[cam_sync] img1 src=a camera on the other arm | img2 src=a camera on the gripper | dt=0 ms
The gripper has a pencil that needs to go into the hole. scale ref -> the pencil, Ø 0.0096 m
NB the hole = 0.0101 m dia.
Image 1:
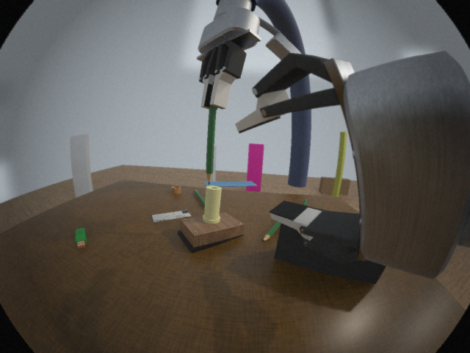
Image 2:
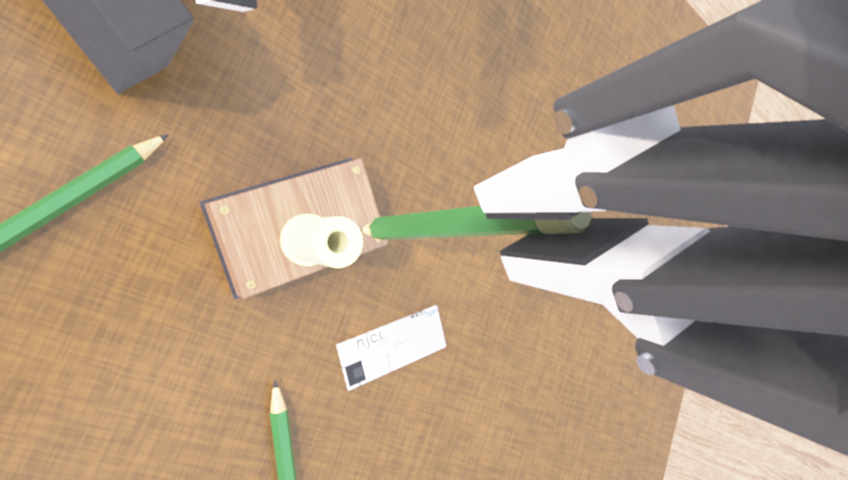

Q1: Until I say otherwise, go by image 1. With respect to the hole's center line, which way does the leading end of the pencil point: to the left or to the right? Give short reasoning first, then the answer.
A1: Leading end at (209, 184)
50 mm back along its center line: (210, 148)
If it were straight, that would be at (212, 148)
The difference has a component of 2.1 px to the left
At about 0.75 px/mm, that's 2.1 / 0.75 = 2.8 mm
Its rear end leans asin(2.8 / 50) = 3° that way, so its leading end points to the right
Answer: right
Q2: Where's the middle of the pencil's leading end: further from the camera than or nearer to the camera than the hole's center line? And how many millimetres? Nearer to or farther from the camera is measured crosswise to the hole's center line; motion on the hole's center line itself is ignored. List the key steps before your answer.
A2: Image 1: leading end at (209, 184), hole at (213, 187)
Image 2: leading end at (361, 230), hole at (338, 242)
Let g be the gap along the axis, d the offset away from image 1's camera, and s the offset to the right in image 1
s ≈ -7.2 mm
In image 1 it looks 3.0 mm out along the axis: 0.97 g + 0.24 d = 3.0
In image 2 it looks -6.0 mm across the axis (down is positive): 0.99 d - 0.14 s = -6.0
Solving: g = 4.8 mm, d = -7.1 mm
Answer: 7.1 mm nearer
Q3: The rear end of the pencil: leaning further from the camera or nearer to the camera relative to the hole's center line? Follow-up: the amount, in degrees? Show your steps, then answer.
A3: If it were straight, the pencil would be seen about 77° from end-on
It's seen about 74° from end-on
Its rear end leans 77 - 74 = 3° nearer to the camera, so its leading end points further from the camera
Answer: 3° nearer
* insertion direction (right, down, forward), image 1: [-0.11, 0.98, 0.16]
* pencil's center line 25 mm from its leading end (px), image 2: (388, 228)
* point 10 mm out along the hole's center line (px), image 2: (346, 242)
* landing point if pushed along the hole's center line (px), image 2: (357, 230)
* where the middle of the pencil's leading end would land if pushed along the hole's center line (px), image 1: (208, 188)
